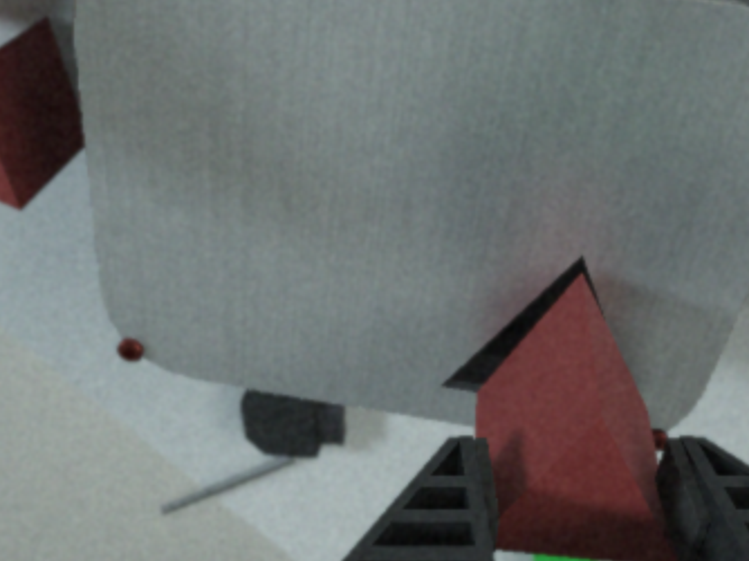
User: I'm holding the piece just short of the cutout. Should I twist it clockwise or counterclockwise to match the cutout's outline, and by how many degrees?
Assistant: Clockwise, 6.1 degrees.

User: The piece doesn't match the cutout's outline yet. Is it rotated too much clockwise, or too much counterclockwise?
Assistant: It's rotated too much counterclockwise.

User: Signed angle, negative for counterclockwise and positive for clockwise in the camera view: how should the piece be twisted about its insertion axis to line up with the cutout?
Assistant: 6.1°

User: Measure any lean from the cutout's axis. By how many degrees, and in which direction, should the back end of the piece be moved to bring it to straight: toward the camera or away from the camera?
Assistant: 2.1°, away from the camera

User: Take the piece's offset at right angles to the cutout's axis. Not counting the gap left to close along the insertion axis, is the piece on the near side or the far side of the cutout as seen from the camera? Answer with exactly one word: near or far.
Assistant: near

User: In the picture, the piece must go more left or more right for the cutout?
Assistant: More left

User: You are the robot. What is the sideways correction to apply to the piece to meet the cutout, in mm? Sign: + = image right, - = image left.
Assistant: -2.6 mm

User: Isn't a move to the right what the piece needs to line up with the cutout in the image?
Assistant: No
